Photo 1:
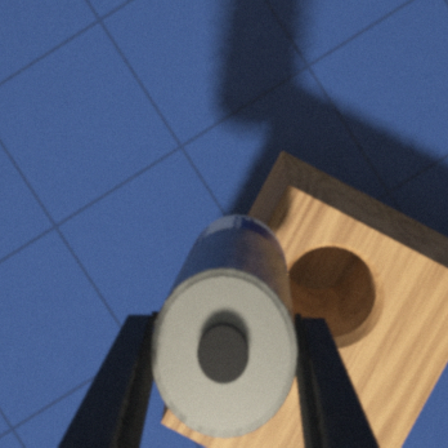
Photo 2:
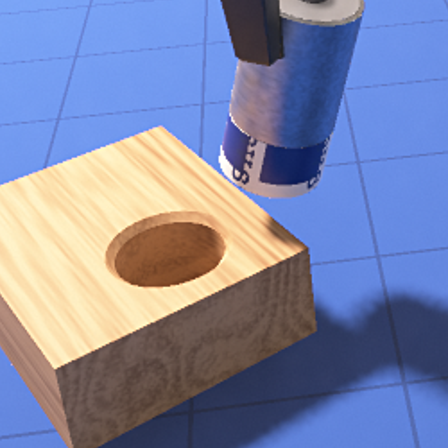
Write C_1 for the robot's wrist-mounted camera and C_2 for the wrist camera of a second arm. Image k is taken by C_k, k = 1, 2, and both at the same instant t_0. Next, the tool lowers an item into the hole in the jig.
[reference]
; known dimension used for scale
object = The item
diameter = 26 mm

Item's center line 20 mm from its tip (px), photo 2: (285, 100)
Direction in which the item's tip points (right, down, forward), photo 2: [-0.23, 0.84, 0.50]
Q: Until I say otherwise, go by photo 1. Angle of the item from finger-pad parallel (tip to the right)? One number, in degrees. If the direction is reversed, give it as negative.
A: 2
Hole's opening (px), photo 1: (330, 296)
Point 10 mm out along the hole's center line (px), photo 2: (163, 212)
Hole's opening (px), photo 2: (169, 247)
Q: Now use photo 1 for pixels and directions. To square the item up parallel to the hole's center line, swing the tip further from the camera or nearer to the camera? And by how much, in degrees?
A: 16° nearer
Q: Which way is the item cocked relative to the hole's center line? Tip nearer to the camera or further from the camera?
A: Further
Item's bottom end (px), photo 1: (237, 268)
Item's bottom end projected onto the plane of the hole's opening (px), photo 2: (275, 201)
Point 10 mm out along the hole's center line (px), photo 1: (336, 320)
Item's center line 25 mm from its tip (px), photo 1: (231, 301)
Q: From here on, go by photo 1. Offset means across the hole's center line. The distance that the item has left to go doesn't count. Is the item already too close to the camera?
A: Yes
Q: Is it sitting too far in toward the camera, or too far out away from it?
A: Too far in toward the camera
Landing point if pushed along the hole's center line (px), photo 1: (237, 246)
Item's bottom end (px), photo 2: (271, 165)
